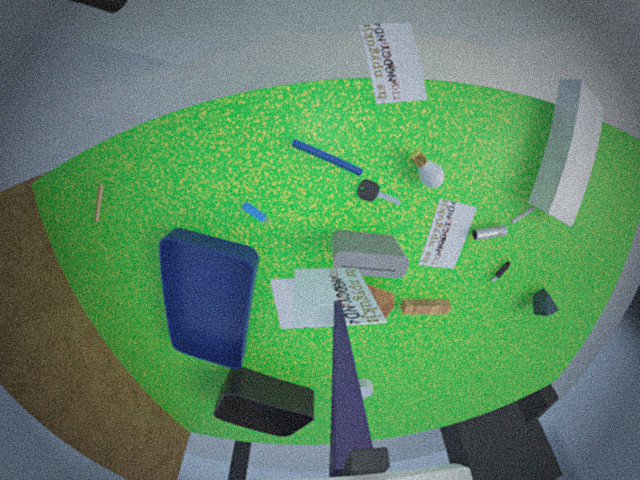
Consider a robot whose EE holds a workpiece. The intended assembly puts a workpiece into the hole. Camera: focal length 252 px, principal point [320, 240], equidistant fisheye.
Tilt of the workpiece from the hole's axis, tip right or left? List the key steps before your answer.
Tip at [326, 268]
50 mm back along its center line: [333, 295]
If it were straight, that would be at [327, 306]
The difference has a component of 7.7 px right
At about 1.43 px/mm, that's 7.7 / 1.43 = 5.4 mm
Its back end leans asin(5.4 / 50) = 6° that way, so its tip points left
So: Left
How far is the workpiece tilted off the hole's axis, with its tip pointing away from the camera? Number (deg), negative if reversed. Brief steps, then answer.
Tip at [326, 268]
50 mm back along its center line: [333, 295]
If it were straight, that would be at [327, 306]
The difference has a component of 9.2 px toward the camera
At about 1.1 px/mm, that's 9.2 / 1.1 = 8.4 mm
Its back end leans asin(8.4 / 50) = 10° that way, so its tip points away from the camera
So: 10
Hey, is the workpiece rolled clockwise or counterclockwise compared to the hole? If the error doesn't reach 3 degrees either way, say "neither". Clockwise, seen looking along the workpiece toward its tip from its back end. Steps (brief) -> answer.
Across its tip, its midline runs from [296, 269] to [355, 268]
Matched to the hole, that would run from [296, 266] to [354, 270]
So it's rolled about 6° counterclockwise
So: Counterclockwise
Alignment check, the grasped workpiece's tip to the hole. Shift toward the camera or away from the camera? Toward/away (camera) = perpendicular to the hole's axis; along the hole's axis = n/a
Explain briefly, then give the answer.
Tip at [326, 268], hole at [369, 268]
Gap along the axis ≈ 16.9 mm
Pushed straight in, it lands at [325, 259]
Its miss has a component of 17.6 px toward the camera
Scale that way ≈ 0.9 px/mm
Offset = 17.6 / 0.9 = 19.6 mm
So: Away
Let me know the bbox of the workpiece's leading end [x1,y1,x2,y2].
[296, 267, 355, 269]
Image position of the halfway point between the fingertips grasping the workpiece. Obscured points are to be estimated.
[336, 308]
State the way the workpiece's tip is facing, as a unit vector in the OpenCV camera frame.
[-0.07, -0.26, 0.96]
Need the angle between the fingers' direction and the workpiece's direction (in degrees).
11 degrees
